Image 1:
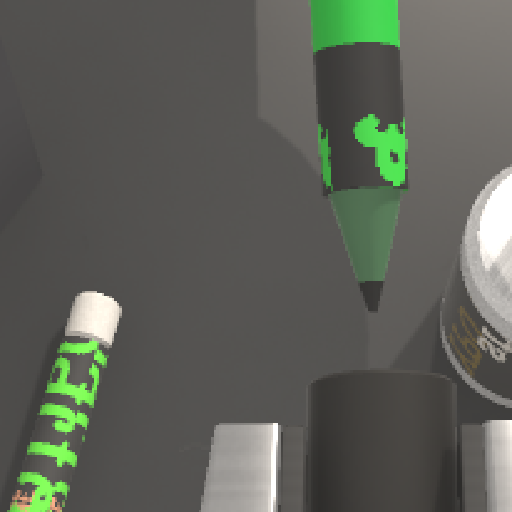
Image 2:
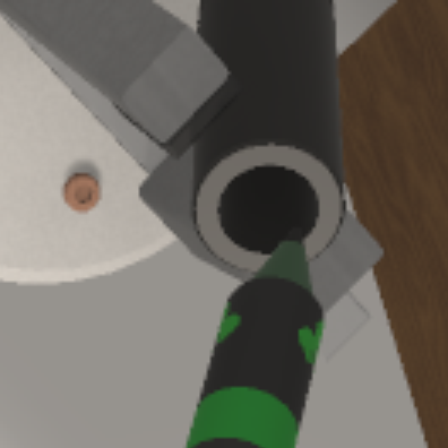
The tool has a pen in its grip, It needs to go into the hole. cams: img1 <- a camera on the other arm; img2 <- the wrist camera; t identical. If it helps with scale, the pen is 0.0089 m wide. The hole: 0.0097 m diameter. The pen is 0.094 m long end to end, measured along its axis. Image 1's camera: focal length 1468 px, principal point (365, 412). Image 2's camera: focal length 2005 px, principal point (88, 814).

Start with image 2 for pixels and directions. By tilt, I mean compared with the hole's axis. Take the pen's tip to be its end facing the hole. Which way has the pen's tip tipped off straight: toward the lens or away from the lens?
Toward the lens, by 4°.

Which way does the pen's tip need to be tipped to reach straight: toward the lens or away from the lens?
Away from the lens, by 4°.

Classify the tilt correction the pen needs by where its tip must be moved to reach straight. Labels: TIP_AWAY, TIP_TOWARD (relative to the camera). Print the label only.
TIP_AWAY

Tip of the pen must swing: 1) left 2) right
1

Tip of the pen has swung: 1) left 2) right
2

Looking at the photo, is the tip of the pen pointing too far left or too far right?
It's pointing too far right.

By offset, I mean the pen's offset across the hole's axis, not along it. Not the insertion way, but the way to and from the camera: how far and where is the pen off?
2.9 mm too close to the camera

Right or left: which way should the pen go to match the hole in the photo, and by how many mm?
Left, 2.6 mm

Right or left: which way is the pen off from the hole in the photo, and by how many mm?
Right, 2.6 mm
